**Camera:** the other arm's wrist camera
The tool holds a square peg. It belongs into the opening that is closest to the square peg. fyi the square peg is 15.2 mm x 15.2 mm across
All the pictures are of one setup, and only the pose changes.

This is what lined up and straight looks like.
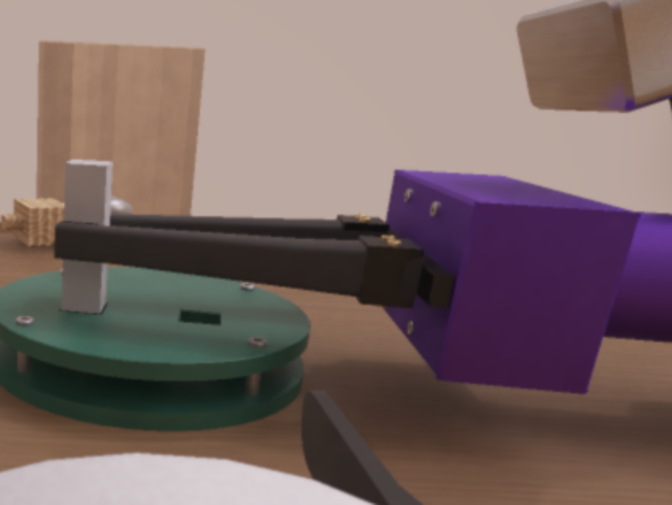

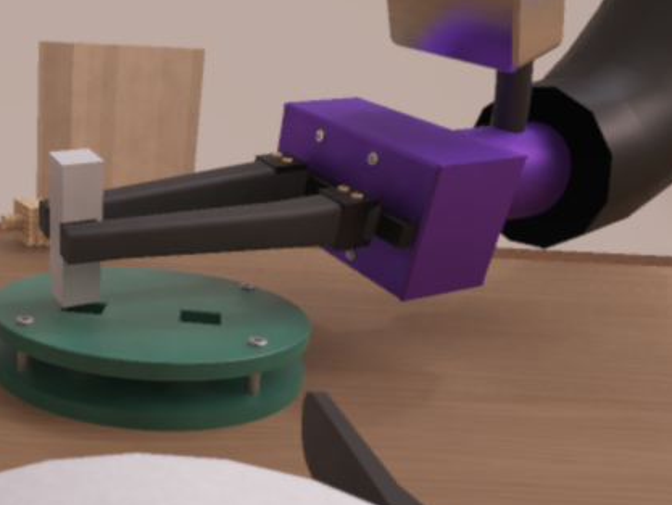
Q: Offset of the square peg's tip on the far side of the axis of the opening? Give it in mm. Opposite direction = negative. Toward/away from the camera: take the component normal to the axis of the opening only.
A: +0.5
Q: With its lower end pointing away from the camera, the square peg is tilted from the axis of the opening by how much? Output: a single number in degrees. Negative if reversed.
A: +12
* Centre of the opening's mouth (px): (83, 306)

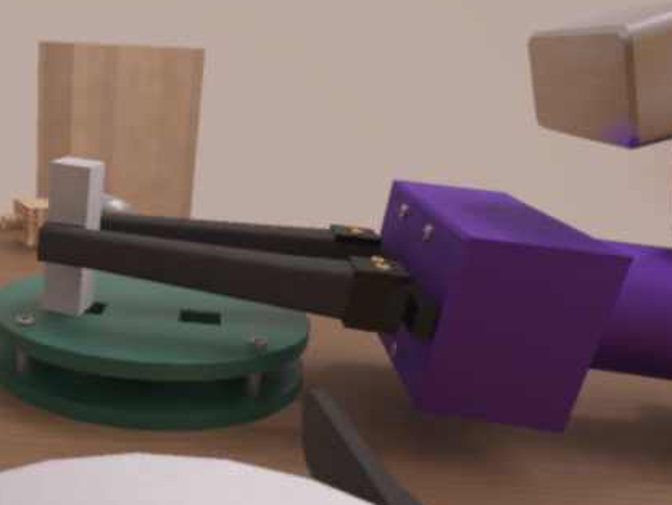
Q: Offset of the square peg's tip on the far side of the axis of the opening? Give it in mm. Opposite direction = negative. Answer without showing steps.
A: -3.5
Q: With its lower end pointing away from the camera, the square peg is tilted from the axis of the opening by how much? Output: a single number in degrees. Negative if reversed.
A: +4
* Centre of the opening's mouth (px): (83, 306)
